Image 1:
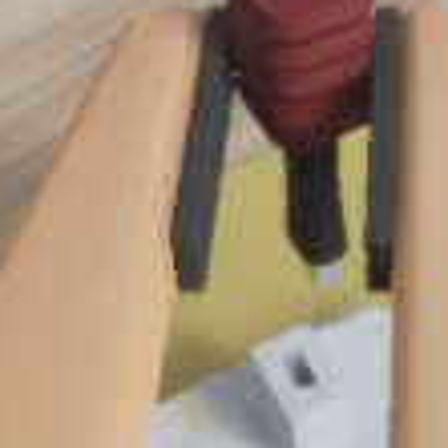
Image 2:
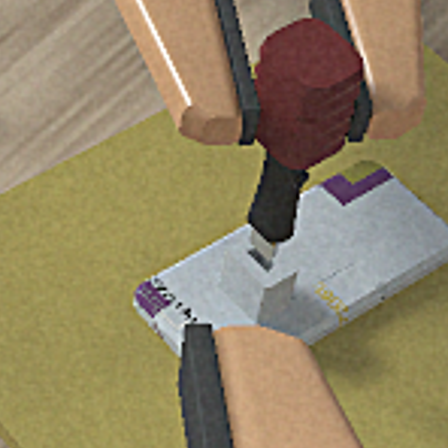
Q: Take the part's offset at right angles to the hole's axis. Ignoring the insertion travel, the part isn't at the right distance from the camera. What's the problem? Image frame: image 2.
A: It's too close to the camera.
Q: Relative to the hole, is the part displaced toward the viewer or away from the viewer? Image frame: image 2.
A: Toward the viewer
